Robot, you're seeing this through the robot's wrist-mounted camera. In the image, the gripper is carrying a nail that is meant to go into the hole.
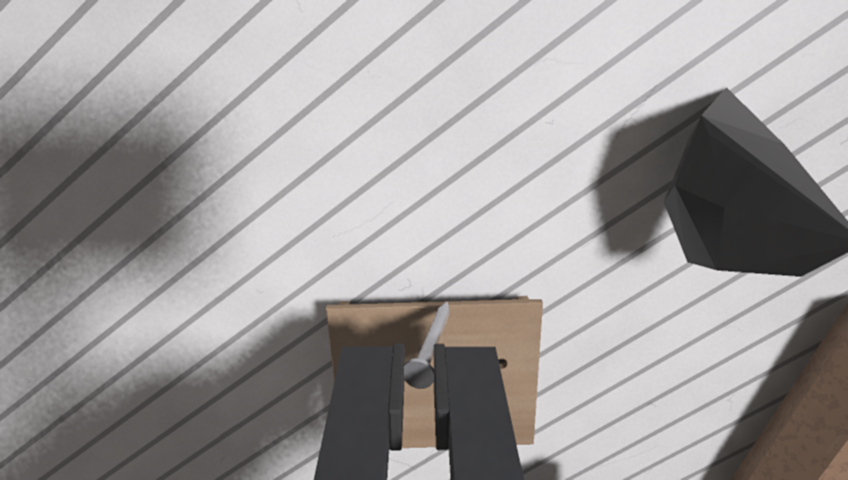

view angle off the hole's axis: 37°
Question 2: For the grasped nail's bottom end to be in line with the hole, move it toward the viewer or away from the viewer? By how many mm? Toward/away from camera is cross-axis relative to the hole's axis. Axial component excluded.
22.2 mm away
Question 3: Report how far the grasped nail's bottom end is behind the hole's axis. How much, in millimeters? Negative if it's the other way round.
-22.2
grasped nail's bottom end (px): [447, 303]
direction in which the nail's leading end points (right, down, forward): [0.23, -0.37, 0.90]
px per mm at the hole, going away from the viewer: 2.9
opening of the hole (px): [501, 363]
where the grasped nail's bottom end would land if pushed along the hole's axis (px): [447, 302]
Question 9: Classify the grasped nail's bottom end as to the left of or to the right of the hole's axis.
left
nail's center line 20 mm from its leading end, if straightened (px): [451, 345]
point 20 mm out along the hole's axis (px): [513, 412]
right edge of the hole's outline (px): [507, 362]
